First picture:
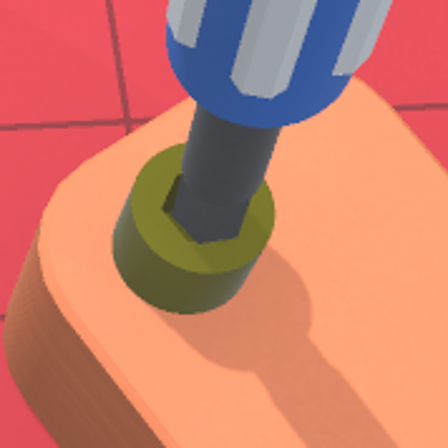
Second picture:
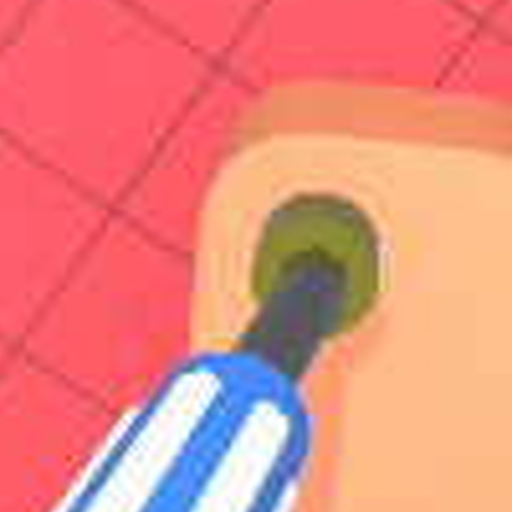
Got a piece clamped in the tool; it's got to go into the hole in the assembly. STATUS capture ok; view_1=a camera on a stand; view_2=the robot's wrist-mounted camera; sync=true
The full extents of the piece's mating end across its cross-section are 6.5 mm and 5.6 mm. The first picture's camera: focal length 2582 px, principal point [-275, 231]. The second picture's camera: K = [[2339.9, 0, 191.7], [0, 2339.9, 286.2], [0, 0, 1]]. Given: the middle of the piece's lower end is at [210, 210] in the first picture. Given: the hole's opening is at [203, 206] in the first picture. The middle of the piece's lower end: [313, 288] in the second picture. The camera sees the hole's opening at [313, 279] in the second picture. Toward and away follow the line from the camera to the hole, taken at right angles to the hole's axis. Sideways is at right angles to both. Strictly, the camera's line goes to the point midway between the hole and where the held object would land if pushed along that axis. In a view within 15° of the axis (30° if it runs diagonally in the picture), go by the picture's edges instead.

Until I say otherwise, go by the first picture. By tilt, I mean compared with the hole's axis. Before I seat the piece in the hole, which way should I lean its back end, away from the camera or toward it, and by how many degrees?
Away from the camera, by 7 degrees.
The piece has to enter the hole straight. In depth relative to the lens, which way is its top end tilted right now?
Toward the lens
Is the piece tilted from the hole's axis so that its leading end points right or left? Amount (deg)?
Right, 4°
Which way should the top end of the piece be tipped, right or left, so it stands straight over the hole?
It should be tipped right.
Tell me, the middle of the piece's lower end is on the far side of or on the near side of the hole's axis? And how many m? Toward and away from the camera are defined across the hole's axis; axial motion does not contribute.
Near side, 0.0003 m
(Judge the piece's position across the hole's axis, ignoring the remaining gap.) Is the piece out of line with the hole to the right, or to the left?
right
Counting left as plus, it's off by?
-0.6 mm
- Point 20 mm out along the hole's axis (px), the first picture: [260, 96]
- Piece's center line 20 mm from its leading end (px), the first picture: [237, 120]
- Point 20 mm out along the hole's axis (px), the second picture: [302, 357]
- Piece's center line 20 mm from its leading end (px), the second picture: [268, 362]
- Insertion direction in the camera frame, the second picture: [0.10, -0.33, 0.94]
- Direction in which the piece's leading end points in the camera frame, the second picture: [0.24, -0.32, 0.92]
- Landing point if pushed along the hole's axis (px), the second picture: [313, 286]
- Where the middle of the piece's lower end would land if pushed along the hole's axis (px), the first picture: [208, 213]
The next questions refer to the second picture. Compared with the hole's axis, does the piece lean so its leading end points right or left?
Right
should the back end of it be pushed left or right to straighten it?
right
